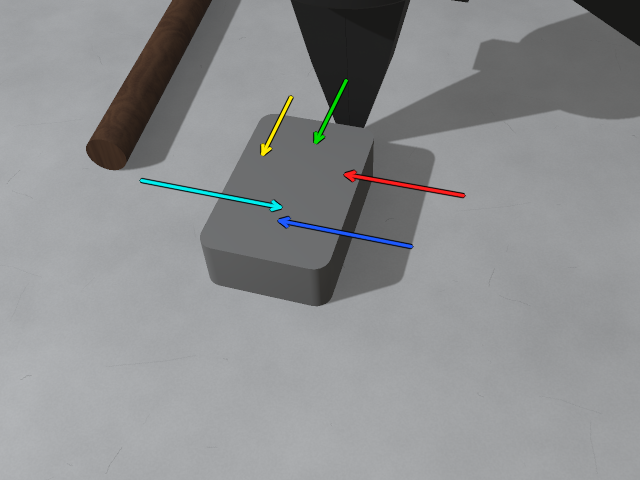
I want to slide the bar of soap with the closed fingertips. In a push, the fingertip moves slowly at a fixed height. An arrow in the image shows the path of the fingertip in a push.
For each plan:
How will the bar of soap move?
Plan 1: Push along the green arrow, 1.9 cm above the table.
It slides along with almost no turn.
